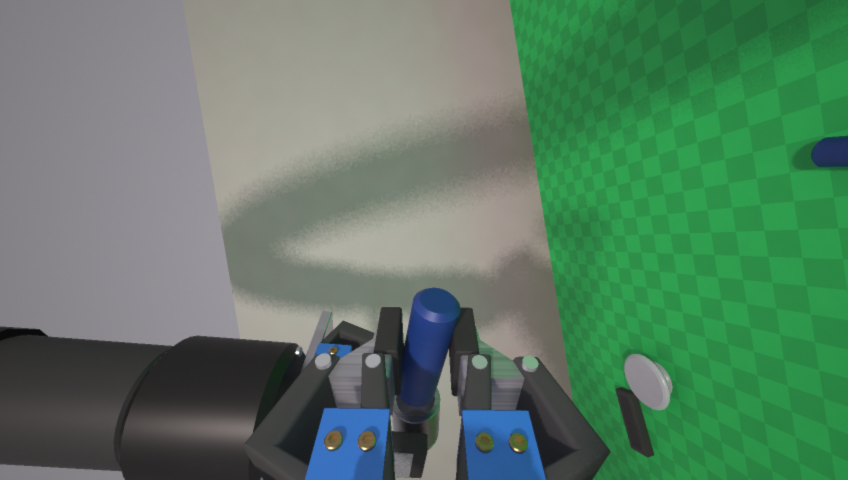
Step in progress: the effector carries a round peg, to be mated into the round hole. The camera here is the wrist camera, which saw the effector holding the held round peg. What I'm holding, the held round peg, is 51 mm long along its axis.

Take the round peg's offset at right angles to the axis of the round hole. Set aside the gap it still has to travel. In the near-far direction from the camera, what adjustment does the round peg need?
Move it farther from the camera.
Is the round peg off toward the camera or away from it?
toward
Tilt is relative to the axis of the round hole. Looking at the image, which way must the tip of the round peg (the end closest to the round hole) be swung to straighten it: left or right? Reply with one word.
right
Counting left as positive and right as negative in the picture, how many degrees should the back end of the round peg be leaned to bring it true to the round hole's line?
9°
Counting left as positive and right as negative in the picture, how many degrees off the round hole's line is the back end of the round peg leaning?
-9°
